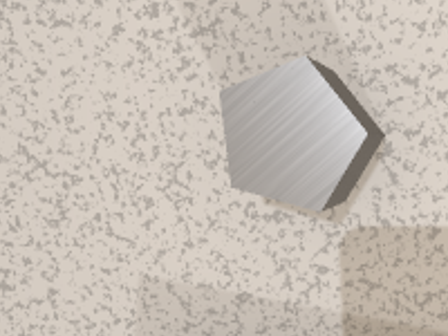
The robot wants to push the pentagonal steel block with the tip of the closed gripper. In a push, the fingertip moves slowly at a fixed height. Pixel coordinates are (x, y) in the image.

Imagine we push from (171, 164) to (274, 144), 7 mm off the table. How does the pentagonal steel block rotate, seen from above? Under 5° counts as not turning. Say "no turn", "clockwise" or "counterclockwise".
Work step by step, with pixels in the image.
In the image, it goes mostly right.
The center of mass is at (305, 137). Projected to the push's height, it's at (314, 138).
The push's line passes through the center of mass.
Pushing right, through the center of mass, slides it with almost no turn.
Answer: no turn
